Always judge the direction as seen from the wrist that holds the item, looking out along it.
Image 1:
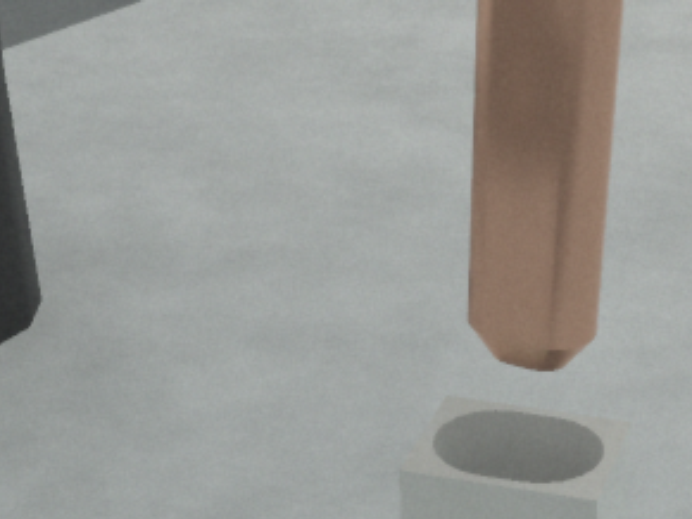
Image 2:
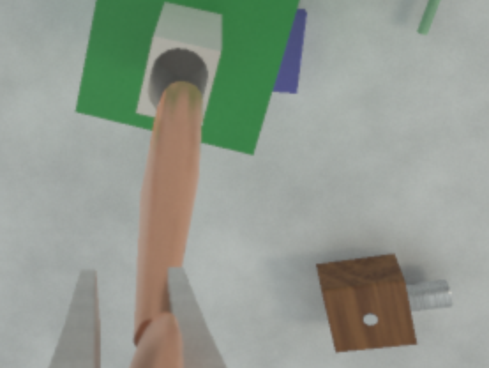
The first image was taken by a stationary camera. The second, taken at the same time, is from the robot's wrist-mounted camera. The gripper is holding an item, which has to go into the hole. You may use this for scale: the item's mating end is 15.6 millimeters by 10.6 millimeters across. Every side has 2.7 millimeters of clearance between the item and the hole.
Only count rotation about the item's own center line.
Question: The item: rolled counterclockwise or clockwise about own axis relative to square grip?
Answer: clockwise

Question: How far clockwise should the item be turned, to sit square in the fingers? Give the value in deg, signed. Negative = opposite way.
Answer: -22.1
